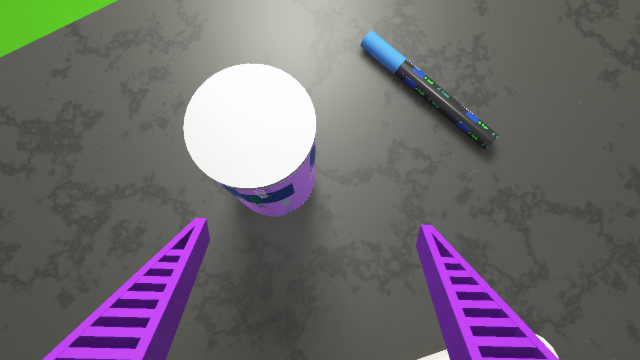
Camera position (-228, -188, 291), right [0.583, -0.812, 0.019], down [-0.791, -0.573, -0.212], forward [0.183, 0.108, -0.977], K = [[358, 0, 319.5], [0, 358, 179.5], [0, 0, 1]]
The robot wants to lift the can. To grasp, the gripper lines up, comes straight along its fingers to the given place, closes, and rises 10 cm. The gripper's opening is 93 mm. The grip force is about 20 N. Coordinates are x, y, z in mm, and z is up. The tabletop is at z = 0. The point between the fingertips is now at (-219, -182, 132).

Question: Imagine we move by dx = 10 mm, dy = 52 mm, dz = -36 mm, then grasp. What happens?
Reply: It's held firmly, and lifts cleanly.

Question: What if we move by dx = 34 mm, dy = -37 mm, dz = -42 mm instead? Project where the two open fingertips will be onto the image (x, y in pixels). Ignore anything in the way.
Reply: (319, 223) and (483, 228)

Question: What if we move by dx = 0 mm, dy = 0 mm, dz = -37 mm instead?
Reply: (227, 234) and (398, 239)
